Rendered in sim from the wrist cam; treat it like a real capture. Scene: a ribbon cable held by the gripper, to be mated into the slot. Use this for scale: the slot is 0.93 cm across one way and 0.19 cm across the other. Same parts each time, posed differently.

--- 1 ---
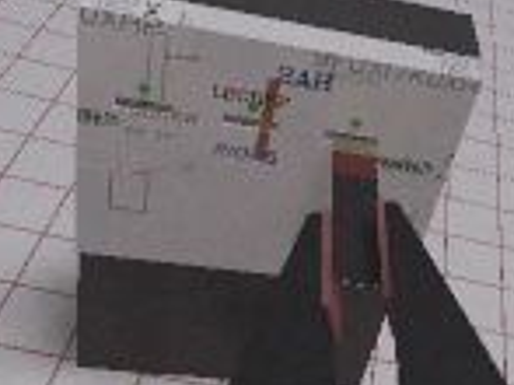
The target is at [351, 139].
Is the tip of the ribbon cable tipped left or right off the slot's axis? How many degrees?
0°
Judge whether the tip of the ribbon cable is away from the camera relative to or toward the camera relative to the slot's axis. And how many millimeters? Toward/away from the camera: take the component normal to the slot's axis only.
0.2 mm toward
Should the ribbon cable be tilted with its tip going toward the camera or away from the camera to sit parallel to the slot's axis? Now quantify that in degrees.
0°
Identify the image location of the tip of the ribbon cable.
[353, 140]

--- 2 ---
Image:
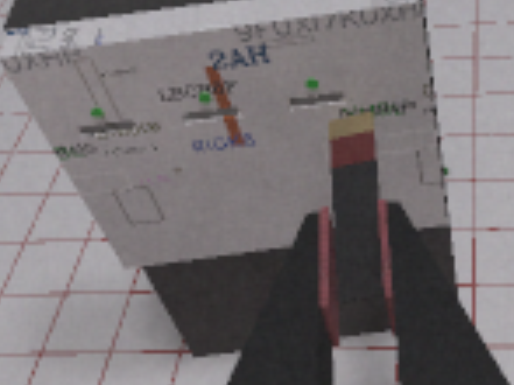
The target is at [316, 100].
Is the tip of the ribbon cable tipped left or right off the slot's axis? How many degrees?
1° left
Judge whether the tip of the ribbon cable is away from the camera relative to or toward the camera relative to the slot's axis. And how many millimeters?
3.6 mm away
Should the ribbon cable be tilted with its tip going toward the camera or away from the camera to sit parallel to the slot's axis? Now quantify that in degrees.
11° away
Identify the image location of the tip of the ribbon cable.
[350, 117]

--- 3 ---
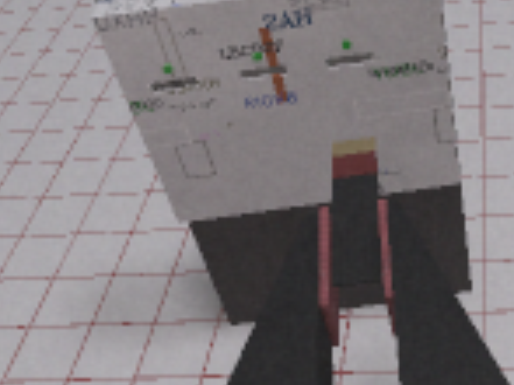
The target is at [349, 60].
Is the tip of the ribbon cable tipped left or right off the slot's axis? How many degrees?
0°
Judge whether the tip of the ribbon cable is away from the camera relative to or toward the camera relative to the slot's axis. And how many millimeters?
0.0 mm
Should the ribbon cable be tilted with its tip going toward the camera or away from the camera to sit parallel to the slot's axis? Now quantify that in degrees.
0°
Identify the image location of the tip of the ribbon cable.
[353, 140]

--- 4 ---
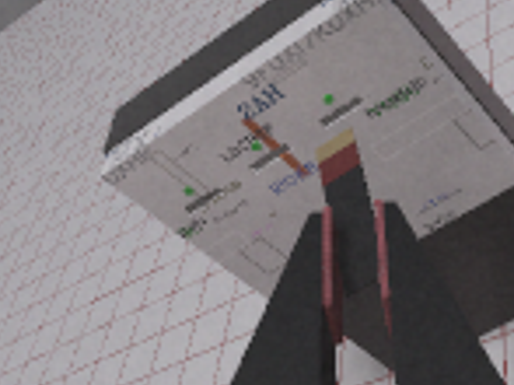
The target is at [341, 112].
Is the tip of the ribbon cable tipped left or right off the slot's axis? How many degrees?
8° left
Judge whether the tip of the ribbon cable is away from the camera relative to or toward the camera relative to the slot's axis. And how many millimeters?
2.2 mm toward
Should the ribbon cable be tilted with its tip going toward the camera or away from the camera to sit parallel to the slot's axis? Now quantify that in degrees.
2° away
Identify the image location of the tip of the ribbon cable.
[333, 139]

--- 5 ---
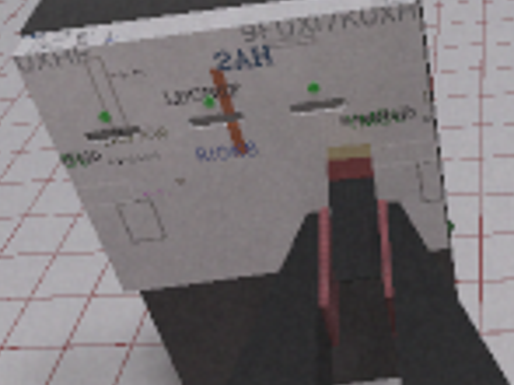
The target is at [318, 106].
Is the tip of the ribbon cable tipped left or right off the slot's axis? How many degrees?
2° left
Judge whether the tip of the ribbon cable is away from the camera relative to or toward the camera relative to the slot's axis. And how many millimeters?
8.3 mm away
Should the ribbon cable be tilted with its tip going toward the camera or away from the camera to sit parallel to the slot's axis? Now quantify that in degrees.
0°
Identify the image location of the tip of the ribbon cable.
[348, 146]

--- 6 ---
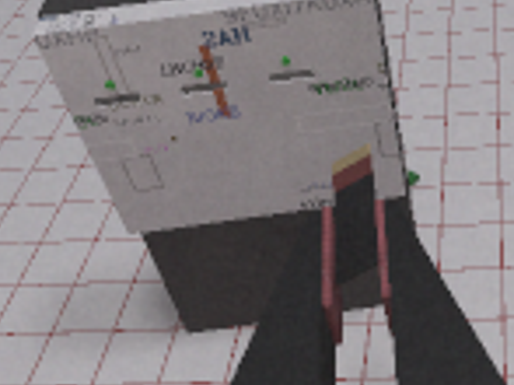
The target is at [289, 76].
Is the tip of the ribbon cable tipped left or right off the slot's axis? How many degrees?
0°
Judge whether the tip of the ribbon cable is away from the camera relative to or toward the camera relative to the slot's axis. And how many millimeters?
2.6 mm toward
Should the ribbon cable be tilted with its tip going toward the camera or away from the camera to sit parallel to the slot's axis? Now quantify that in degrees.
8° toward
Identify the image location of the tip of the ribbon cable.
[351, 154]

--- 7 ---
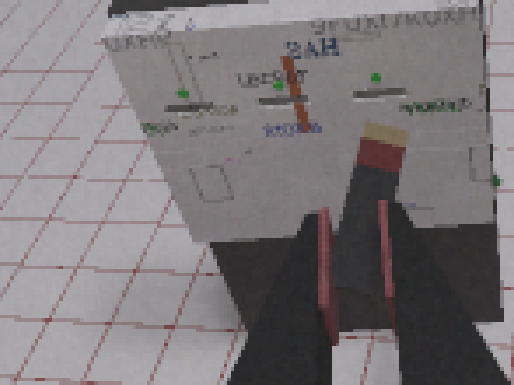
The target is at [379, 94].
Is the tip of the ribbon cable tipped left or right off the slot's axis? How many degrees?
7° right
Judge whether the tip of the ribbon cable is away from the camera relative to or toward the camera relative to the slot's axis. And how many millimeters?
0.4 mm toward
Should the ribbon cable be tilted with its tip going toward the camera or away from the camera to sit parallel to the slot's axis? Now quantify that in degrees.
6° away
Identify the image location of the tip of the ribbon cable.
[386, 126]
